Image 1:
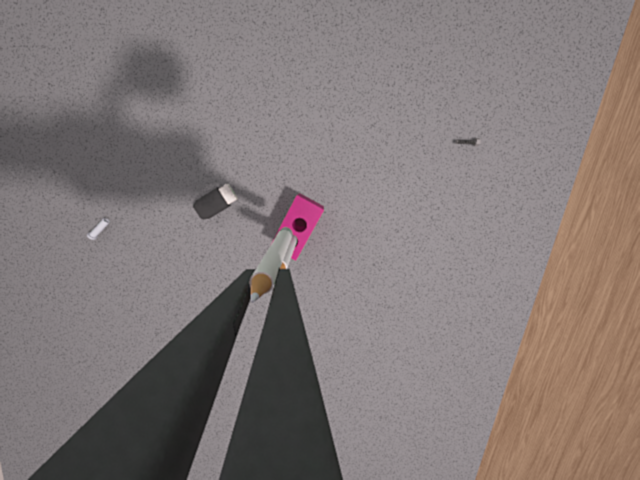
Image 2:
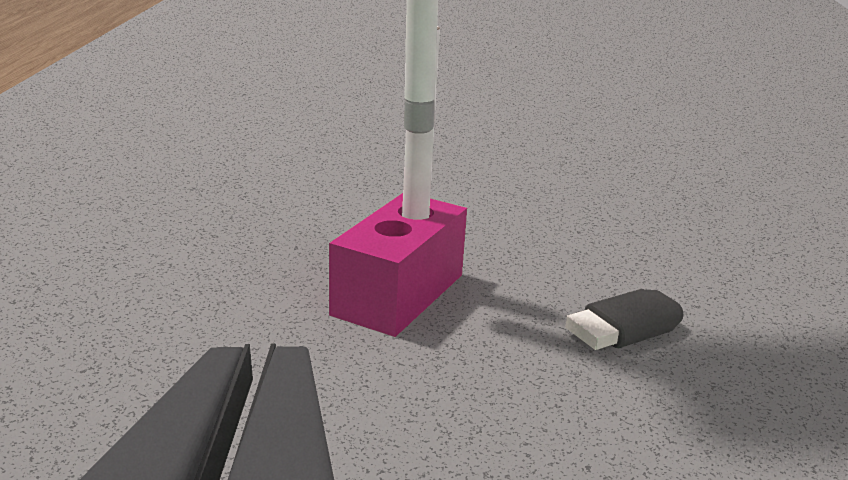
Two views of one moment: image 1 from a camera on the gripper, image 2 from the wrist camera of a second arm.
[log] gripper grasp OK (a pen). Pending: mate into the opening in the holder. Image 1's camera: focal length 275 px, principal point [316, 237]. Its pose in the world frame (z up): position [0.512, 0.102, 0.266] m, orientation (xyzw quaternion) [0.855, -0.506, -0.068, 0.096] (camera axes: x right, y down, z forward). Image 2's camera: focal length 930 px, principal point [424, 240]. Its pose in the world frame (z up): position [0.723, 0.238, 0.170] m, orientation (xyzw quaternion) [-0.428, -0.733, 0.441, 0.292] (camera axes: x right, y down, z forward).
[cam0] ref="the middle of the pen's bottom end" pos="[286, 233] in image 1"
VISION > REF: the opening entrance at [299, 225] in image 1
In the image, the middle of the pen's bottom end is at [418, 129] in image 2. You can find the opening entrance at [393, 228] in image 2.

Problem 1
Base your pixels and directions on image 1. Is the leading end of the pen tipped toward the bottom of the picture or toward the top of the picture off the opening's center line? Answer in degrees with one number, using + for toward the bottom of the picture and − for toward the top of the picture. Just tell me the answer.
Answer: 0
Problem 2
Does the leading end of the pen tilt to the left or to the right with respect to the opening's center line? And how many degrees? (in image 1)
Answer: 1 deg left
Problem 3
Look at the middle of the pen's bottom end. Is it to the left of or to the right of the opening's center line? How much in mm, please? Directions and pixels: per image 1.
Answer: 7.2 mm left
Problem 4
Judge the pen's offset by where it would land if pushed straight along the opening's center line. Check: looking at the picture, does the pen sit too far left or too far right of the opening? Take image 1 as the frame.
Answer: Too far left
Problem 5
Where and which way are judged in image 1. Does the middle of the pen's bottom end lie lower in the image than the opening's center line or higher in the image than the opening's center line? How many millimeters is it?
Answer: 1.0 mm higher
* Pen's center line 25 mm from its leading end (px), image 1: [281, 241]
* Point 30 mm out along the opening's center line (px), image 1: [296, 232]
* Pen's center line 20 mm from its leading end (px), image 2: [420, 71]
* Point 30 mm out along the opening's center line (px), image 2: [396, 148]
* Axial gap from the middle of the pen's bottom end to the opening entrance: 37.3 mm
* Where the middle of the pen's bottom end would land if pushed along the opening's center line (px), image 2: [413, 230]
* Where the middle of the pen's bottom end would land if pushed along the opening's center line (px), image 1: [291, 224]
